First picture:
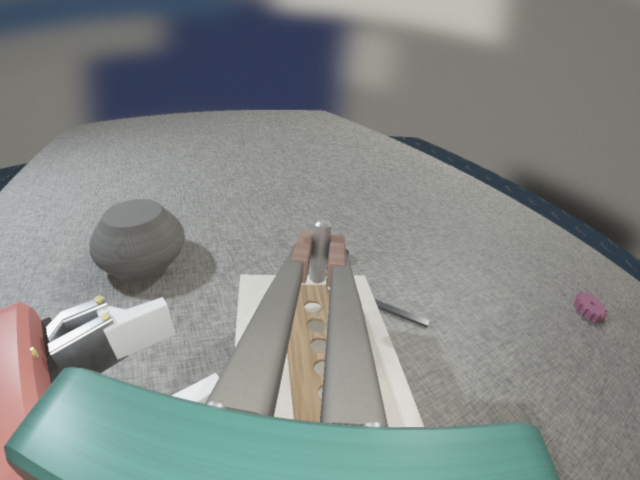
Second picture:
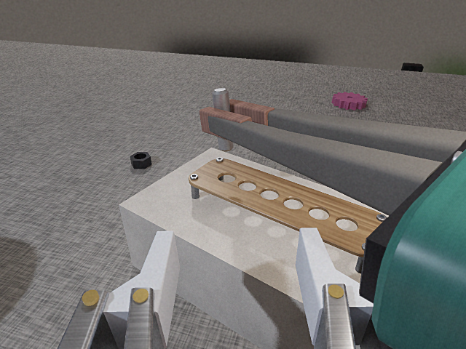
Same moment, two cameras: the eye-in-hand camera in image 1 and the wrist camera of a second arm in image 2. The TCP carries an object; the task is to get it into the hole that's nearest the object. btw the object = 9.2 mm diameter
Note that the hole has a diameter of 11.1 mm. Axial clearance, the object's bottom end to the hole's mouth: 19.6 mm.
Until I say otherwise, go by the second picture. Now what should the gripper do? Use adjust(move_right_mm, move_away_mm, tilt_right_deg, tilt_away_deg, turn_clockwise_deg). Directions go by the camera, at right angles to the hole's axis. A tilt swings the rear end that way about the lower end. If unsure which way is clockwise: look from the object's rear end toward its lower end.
adjust(0.2, -0.2, 5, -4, 0)
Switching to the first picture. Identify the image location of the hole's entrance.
(313,306)
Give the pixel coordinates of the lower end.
(317,280)
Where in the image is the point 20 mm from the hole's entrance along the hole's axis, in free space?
(317,280)
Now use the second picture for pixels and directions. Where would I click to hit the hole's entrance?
(227,177)
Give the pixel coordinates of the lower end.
(226,149)
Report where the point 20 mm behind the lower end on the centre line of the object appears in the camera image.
(223,117)
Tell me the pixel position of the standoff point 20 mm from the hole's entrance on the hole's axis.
(226,149)
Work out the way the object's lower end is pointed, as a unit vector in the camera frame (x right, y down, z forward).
[0.09, 0.87, 0.48]
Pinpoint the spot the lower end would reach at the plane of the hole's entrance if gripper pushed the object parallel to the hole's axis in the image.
(226,176)
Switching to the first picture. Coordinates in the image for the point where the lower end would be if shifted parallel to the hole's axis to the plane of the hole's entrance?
(313,306)
